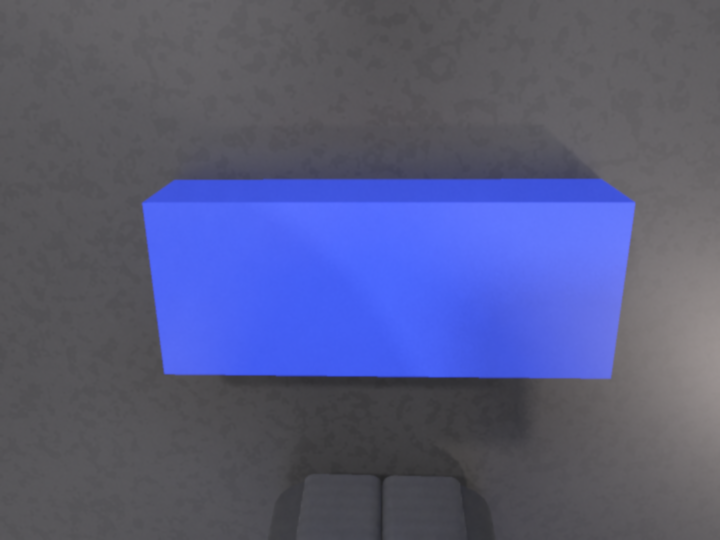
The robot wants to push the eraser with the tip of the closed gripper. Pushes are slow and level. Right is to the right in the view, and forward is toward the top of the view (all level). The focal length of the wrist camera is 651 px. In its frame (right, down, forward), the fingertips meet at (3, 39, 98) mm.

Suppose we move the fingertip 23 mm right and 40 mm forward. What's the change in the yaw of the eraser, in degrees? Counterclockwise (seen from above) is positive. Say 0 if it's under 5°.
34

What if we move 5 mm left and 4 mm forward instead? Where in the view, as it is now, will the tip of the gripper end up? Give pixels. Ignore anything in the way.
(346, 504)

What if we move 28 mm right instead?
(567, 533)
